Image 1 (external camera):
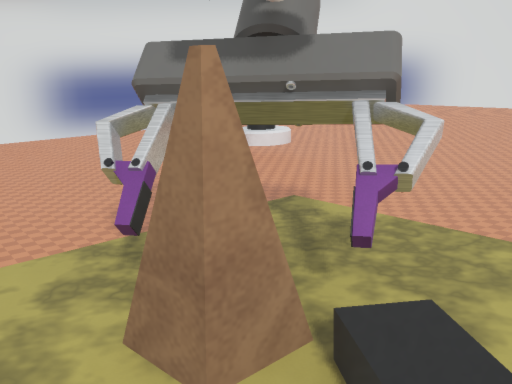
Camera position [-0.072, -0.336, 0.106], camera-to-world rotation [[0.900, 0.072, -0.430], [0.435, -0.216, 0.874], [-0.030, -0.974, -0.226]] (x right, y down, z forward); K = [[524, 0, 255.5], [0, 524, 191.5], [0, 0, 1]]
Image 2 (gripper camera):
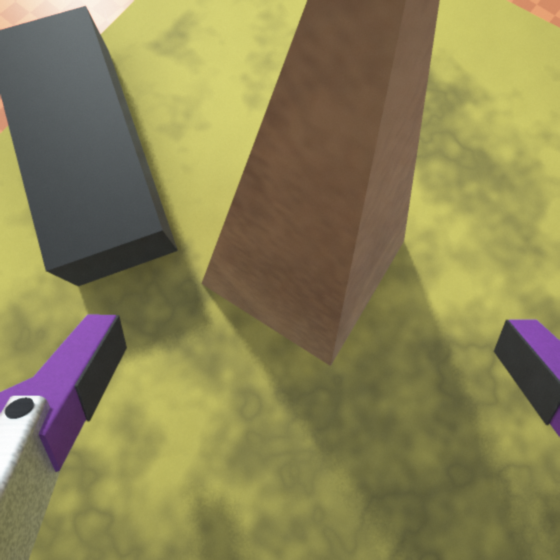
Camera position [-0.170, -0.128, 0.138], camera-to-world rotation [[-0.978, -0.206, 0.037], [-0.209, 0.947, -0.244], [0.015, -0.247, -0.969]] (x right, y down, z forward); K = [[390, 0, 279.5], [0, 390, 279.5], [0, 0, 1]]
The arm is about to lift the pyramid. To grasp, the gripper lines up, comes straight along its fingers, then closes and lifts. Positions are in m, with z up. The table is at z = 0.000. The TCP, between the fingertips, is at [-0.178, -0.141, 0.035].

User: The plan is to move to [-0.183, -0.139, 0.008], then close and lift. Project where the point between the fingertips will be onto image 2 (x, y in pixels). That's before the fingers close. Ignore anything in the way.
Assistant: [318, 352]

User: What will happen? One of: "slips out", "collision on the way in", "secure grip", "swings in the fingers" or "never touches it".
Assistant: slips out
